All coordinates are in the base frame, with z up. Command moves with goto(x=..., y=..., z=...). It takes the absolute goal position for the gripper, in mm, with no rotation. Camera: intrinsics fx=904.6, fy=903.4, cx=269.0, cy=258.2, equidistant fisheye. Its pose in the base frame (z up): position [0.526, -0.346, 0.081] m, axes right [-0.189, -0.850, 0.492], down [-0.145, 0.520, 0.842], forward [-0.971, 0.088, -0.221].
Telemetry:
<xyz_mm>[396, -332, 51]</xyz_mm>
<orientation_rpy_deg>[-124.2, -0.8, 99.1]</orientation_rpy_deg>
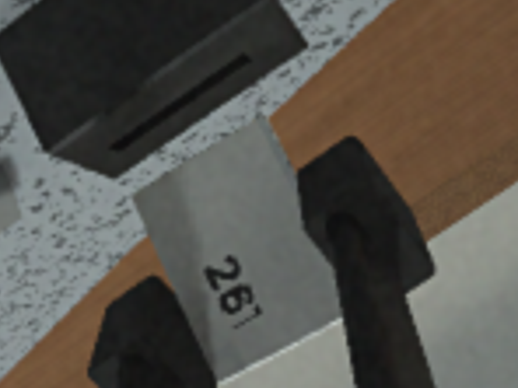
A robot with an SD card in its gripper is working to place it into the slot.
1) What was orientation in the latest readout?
[-124.2, -0.8, 99.1]
